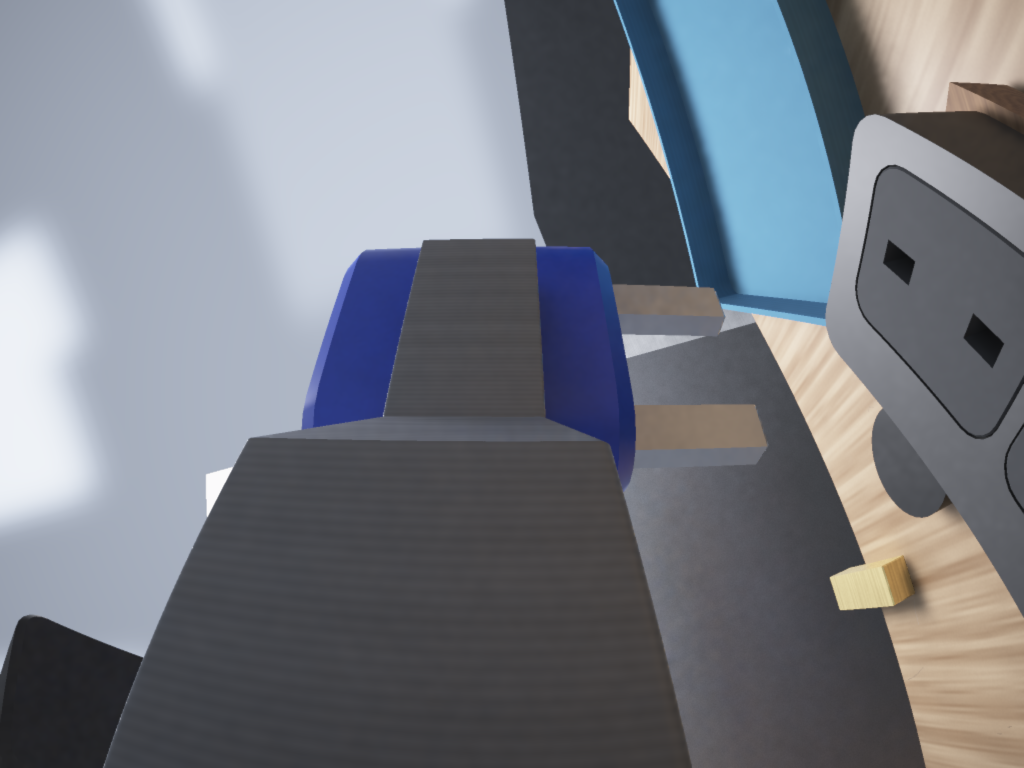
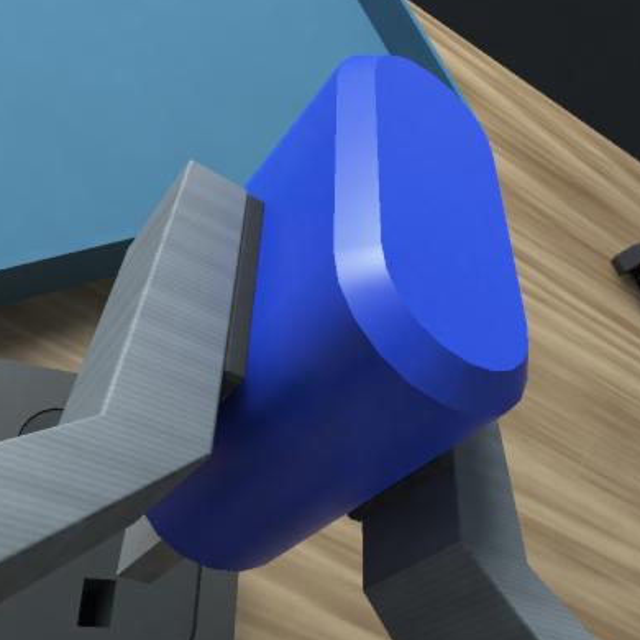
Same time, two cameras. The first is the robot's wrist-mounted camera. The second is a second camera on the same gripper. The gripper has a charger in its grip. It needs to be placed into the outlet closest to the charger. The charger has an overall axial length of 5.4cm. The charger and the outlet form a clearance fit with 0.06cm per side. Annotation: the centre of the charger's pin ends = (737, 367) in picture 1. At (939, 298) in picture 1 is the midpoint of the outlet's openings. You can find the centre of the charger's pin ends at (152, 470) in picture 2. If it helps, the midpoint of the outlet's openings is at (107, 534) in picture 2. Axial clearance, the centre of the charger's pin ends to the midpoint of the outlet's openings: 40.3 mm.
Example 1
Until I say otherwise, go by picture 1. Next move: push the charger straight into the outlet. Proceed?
No. Swing the charger's back end 16 deg down in the image, pivoting on its leading end. Twist it 7 deg counterclockwise, as seen from its back end. Shift the charger 0.9 mm up in the image and 1.3 mm toward the camera. Then push it straight in.
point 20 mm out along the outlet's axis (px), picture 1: (854, 325)
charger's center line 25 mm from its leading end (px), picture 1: (556, 366)
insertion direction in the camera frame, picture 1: [0.96, -0.27, 0.01]
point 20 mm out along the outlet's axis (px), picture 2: (131, 508)
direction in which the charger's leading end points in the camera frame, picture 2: [-0.59, 0.51, 0.62]
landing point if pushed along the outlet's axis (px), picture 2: (97, 531)
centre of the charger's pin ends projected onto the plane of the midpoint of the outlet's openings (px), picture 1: (936, 305)
